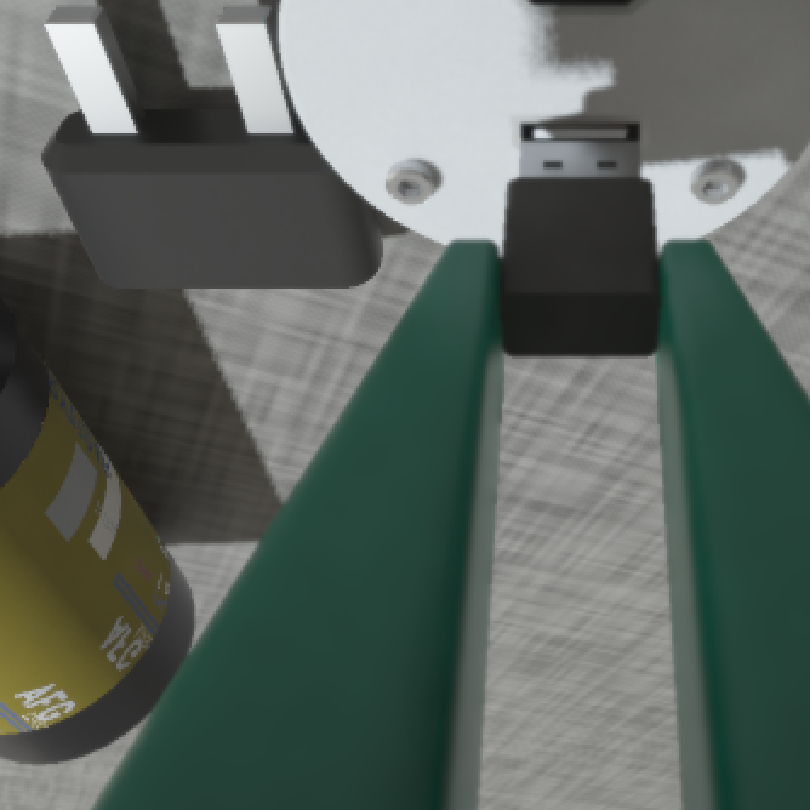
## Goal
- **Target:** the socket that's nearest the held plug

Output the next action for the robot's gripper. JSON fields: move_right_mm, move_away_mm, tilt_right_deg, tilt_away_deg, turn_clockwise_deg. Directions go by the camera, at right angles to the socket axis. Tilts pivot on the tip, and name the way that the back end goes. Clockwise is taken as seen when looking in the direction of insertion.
{"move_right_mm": 0.0, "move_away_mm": -0.1, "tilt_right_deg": 0, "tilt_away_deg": 0, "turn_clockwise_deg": 0}
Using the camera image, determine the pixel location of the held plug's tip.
(580, 155)
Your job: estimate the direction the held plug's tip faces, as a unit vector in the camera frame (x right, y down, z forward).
[0.00, -0.72, 0.69]
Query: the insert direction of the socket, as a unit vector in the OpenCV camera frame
[0.00, -0.72, 0.69]
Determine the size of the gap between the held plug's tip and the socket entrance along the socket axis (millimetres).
3 mm
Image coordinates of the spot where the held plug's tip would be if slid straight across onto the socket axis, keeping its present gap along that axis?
(580, 155)
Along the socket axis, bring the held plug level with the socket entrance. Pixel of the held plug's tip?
(580, 138)
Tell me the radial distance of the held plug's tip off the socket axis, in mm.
0 mm
